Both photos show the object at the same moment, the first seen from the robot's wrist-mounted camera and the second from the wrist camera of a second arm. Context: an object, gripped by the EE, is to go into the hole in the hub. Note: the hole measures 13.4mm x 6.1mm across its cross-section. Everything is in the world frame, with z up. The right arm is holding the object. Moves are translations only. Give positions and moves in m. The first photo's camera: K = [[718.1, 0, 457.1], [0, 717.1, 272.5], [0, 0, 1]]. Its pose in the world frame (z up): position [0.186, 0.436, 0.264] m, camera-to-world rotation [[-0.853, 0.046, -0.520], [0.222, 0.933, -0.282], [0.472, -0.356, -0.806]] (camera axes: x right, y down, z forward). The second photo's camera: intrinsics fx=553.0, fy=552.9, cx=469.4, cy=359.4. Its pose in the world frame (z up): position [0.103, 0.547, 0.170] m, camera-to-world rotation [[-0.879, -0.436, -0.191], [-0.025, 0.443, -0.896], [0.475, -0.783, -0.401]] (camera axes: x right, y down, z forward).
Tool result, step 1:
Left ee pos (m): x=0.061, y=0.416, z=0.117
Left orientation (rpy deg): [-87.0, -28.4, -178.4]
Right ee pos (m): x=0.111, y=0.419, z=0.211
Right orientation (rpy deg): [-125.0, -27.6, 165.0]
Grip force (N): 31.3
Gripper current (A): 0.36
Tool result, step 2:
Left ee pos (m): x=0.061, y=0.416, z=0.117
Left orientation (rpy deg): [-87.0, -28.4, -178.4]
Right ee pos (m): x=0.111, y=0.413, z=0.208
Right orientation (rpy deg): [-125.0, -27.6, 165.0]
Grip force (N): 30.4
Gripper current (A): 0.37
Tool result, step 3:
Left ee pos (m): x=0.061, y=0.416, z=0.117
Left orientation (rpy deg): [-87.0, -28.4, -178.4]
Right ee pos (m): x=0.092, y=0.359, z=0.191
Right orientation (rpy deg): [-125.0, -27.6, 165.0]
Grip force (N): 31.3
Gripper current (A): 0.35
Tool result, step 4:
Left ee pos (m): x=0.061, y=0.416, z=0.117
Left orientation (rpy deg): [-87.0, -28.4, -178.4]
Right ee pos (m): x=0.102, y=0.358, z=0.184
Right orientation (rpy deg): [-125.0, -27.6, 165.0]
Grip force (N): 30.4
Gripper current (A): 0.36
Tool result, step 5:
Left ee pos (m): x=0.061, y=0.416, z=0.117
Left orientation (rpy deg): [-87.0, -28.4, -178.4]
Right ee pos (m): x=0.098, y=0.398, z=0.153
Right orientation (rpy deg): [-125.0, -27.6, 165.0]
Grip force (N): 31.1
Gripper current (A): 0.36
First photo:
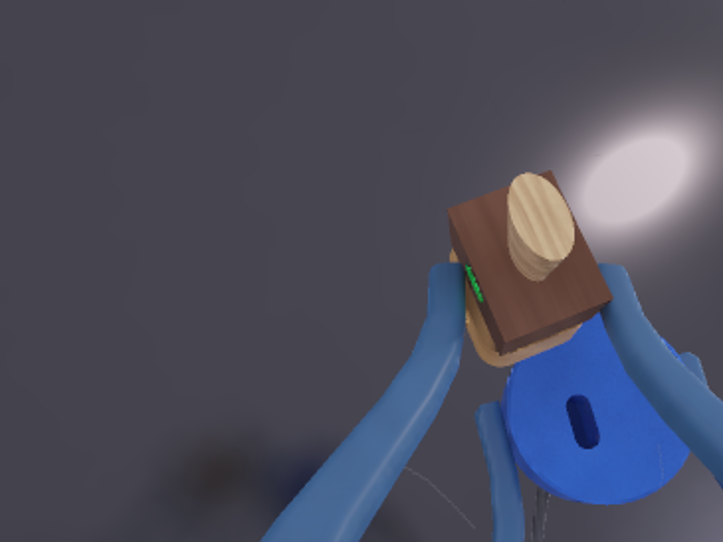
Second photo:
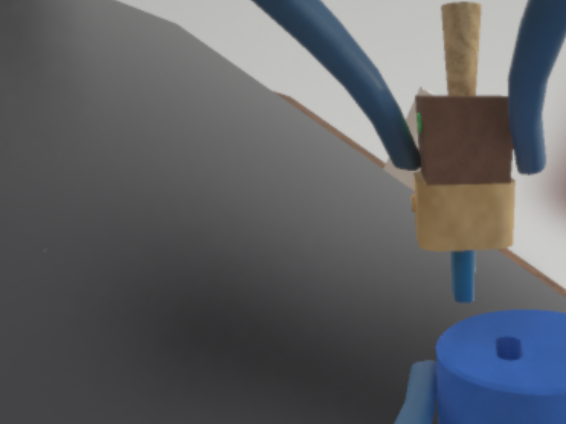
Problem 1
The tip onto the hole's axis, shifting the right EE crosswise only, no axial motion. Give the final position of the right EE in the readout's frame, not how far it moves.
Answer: x=0.087, y=0.427, z=0.159
